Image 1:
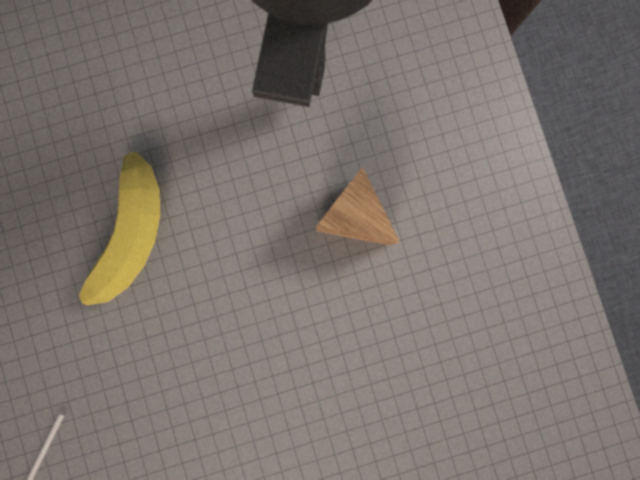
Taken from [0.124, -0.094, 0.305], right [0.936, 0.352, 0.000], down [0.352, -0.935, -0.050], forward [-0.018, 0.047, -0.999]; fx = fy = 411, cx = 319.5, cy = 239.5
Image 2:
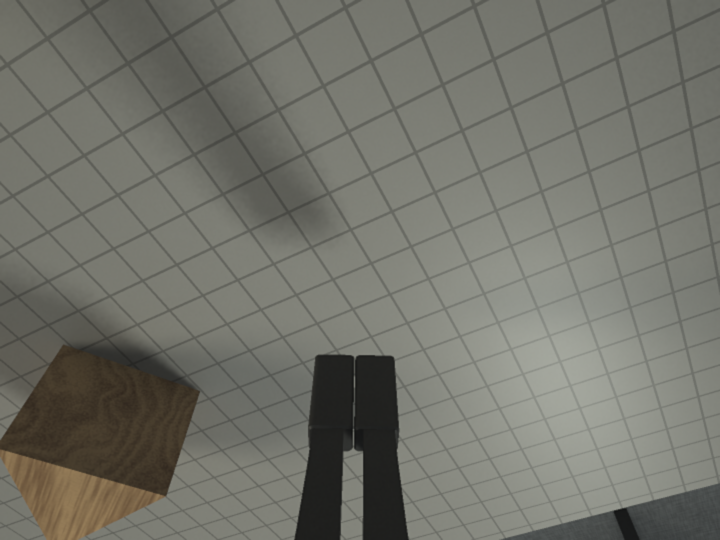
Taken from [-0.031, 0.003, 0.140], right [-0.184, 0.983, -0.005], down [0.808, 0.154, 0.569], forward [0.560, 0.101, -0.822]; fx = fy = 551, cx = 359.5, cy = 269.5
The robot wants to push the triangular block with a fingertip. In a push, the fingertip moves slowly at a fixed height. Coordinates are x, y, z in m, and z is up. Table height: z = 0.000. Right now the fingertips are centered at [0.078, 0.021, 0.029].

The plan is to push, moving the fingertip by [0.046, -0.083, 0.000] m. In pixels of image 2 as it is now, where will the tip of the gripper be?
[65, 434]

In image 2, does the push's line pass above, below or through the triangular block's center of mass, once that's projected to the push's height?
Above it

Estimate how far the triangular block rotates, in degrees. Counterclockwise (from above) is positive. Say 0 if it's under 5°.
27

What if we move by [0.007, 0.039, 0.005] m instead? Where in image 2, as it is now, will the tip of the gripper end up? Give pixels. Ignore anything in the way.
[483, 414]

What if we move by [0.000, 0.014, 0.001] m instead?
[403, 376]

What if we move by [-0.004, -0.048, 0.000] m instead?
[180, 330]

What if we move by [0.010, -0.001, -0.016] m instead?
[346, 354]
